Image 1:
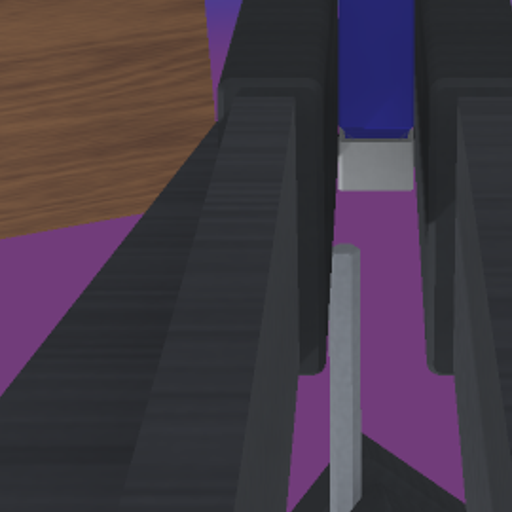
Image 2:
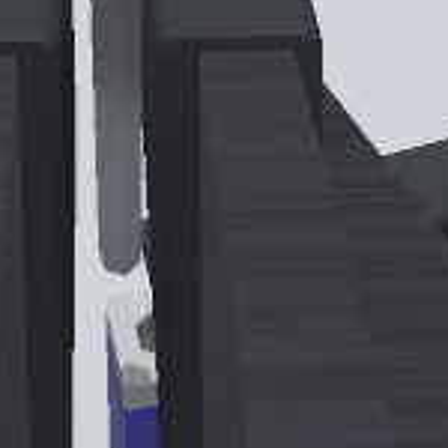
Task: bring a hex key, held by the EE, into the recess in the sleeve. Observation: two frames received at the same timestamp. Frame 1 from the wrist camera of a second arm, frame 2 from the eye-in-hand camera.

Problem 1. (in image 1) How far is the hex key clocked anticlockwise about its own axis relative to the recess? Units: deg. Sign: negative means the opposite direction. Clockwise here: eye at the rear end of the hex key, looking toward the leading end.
2
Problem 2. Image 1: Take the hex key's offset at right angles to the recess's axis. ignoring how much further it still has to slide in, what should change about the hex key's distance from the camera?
make it closer
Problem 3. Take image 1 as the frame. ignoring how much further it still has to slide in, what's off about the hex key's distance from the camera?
it's too far
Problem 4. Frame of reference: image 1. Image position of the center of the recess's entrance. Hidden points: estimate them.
[376, 180]
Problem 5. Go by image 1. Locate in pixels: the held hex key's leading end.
[344, 248]
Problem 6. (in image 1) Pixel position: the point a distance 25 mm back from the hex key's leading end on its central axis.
[345, 476]
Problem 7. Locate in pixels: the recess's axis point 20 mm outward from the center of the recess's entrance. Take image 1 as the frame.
[376, 369]
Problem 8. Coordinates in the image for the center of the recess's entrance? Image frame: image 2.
[158, 333]
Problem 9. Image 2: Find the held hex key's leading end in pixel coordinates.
[120, 256]
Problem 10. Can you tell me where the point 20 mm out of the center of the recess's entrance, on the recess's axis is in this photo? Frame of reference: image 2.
[161, 220]
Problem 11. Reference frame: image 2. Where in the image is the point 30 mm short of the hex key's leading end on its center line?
[117, 58]
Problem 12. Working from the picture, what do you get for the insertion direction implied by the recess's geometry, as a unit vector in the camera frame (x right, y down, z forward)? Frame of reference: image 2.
[0.03, 0.56, 0.83]
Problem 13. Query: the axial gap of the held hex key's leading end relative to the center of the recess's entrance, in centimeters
0.79 cm
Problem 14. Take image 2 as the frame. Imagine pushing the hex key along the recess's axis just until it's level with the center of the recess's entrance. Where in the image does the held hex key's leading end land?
[120, 299]
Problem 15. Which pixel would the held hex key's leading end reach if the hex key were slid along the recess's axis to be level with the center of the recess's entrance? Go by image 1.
[344, 173]
